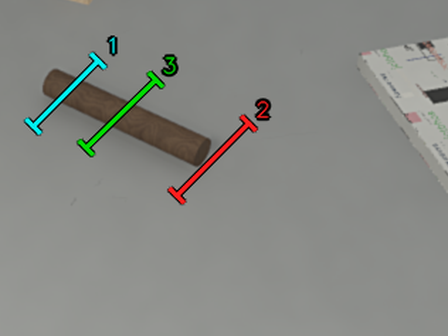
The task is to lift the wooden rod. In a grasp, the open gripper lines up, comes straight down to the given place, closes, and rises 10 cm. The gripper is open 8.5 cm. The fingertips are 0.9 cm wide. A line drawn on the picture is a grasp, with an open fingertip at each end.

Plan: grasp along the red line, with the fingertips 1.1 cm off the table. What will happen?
The fingers miss it, and close on air.
